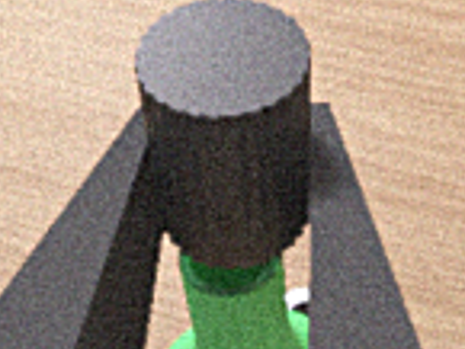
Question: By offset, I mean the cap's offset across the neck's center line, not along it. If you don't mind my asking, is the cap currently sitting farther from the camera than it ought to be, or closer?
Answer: farther
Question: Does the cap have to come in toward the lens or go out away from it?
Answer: in
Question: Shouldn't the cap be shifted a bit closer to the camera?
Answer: Yes
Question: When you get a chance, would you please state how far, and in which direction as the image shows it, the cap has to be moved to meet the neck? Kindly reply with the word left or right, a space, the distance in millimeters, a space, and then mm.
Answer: left 2 mm
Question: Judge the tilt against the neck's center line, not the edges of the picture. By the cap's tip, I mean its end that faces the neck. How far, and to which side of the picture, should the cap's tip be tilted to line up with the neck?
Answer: 2.1° to the right
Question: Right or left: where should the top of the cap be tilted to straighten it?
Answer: left
